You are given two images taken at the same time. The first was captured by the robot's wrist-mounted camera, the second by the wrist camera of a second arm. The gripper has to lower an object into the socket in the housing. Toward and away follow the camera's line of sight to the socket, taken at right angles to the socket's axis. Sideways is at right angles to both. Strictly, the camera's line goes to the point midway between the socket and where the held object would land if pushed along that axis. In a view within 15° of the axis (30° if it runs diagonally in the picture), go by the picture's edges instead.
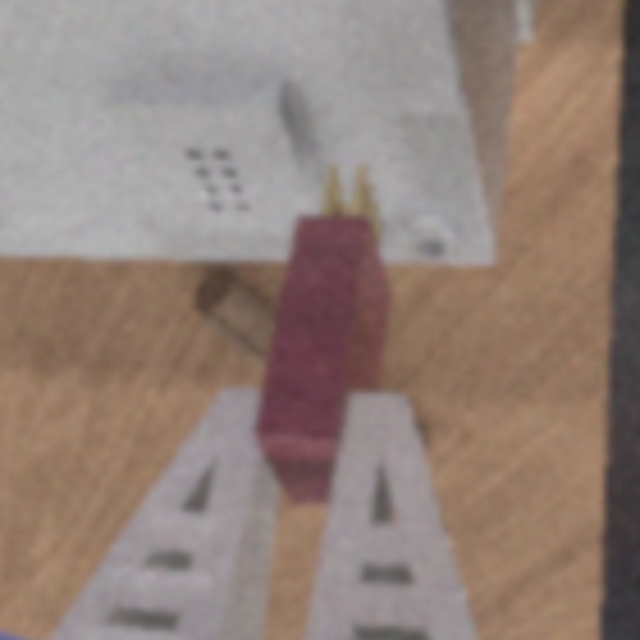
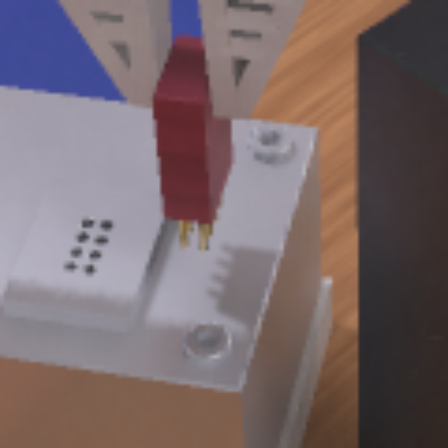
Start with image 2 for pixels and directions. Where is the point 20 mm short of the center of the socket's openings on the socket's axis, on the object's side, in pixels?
x=73, y=132
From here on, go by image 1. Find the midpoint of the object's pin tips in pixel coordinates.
x=357, y=195
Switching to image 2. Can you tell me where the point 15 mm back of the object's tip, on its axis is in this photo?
x=195, y=139
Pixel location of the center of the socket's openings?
x=88, y=245
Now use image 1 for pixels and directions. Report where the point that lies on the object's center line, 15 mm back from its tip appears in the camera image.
x=330, y=343
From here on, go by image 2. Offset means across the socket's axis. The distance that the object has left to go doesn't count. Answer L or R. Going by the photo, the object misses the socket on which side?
R
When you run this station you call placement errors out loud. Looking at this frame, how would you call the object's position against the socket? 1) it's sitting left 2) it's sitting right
2
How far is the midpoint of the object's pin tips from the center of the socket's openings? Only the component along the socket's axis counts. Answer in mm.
4 mm
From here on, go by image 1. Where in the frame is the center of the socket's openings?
x=218, y=182
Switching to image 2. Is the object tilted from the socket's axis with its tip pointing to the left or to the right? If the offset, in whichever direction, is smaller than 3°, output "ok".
ok
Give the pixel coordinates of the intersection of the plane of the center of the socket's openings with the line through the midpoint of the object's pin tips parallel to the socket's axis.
x=203, y=244
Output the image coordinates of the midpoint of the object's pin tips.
x=201, y=224
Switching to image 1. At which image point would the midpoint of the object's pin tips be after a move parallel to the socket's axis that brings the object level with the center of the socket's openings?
x=363, y=163
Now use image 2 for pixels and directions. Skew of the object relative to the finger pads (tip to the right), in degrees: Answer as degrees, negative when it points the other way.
0.0
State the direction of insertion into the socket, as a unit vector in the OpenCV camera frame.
[0.01, 0.75, 0.67]
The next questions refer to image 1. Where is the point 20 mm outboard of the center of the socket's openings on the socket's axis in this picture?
x=172, y=370
